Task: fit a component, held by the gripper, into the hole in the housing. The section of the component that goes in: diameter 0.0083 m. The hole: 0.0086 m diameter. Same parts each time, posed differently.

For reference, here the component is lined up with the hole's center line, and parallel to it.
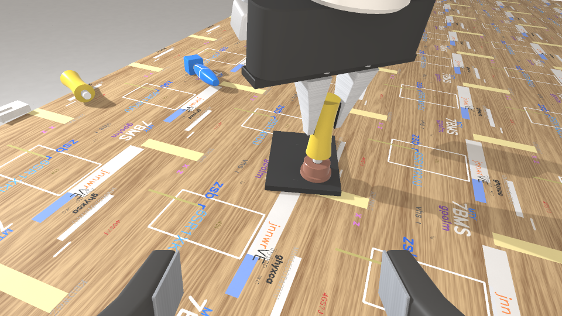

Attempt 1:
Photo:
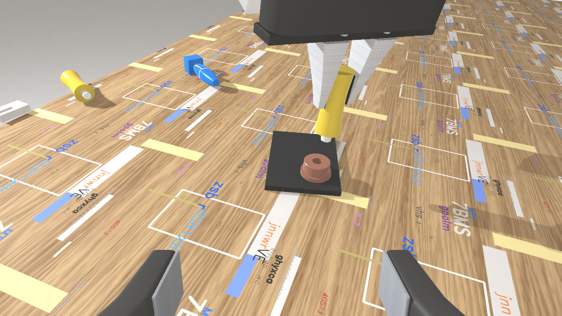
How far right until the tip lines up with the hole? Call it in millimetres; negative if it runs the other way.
-4
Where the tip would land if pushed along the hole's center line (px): [322, 163]
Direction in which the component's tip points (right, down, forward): [-0.10, 0.81, 0.57]

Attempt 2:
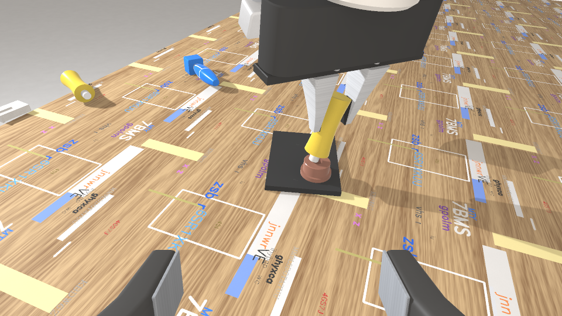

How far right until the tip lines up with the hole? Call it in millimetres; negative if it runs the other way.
3
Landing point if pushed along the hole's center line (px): [313, 161]
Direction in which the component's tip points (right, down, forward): [-0.28, 0.85, 0.45]

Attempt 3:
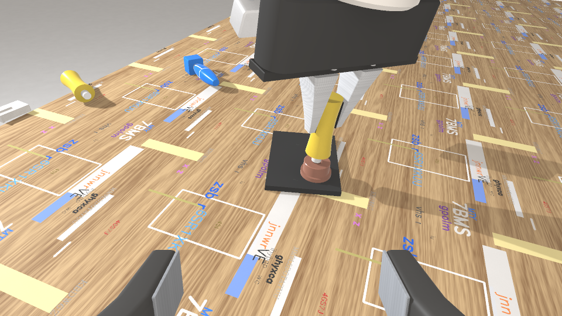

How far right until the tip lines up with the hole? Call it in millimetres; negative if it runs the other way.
1
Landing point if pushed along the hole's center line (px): [316, 161]
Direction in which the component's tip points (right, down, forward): [-0.11, 0.82, 0.57]

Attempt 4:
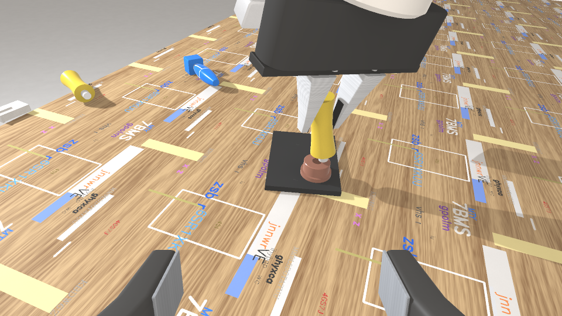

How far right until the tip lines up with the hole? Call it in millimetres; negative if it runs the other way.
-5
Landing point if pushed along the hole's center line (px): [323, 161]
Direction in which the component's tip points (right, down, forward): [0.11, 0.80, 0.59]

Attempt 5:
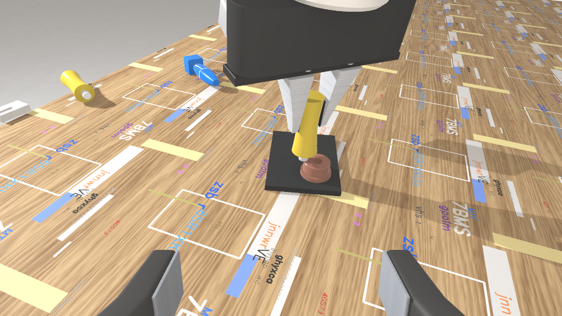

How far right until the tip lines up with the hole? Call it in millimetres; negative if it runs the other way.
12
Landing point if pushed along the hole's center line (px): [303, 158]
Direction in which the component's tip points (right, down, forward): [-0.06, 0.80, 0.59]

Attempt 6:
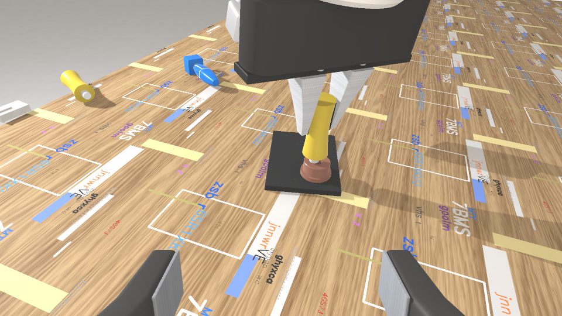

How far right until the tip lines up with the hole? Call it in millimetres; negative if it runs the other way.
3
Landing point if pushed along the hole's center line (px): [313, 162]
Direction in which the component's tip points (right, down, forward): [-0.04, 0.78, 0.63]
